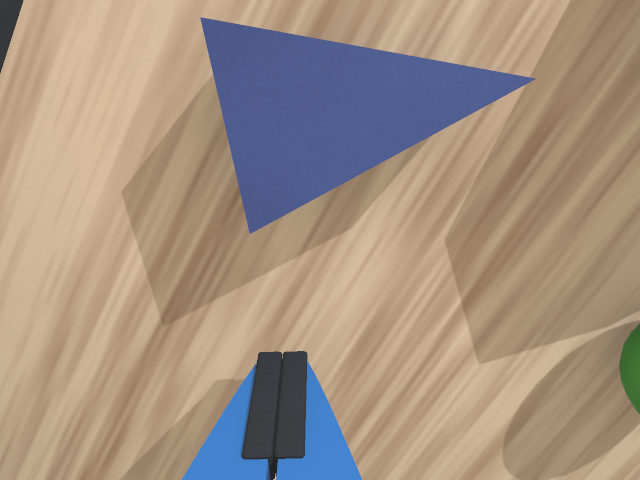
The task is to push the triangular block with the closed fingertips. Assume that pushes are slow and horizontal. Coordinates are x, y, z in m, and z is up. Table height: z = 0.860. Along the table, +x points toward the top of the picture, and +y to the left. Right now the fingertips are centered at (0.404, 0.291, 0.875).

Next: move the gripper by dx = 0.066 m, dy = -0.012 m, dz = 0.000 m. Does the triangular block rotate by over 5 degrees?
Yes
